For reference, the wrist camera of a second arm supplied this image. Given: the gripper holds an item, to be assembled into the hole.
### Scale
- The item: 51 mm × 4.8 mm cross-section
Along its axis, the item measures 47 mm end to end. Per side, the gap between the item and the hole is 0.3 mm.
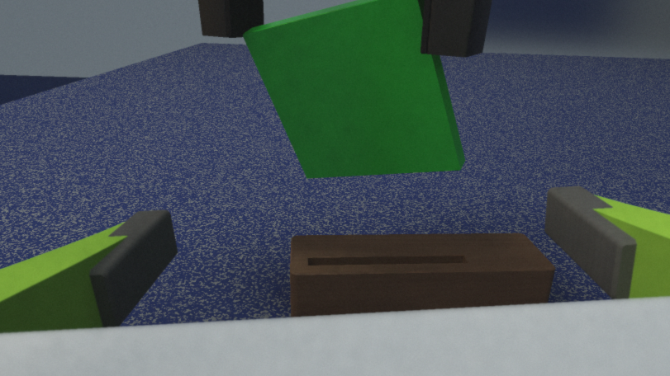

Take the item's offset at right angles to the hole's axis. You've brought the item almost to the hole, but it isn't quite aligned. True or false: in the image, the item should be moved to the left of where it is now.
False
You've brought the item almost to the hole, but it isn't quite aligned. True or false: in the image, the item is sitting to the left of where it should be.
True
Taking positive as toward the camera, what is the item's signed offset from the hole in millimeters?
+2 mm
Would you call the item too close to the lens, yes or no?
Yes
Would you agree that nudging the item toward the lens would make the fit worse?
Yes
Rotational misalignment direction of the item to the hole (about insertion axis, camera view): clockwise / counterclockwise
clockwise
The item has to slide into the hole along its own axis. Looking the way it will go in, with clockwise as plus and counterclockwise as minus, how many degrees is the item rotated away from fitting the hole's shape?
+33°
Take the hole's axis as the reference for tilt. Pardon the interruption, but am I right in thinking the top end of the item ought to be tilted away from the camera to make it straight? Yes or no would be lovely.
Yes
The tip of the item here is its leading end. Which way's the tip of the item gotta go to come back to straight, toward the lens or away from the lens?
Toward
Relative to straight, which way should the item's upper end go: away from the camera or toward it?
Its upper end should go away from the camera.
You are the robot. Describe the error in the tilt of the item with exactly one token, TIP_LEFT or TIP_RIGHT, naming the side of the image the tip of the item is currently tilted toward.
TIP_RIGHT
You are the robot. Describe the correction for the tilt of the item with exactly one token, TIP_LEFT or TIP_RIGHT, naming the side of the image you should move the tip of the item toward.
TIP_LEFT
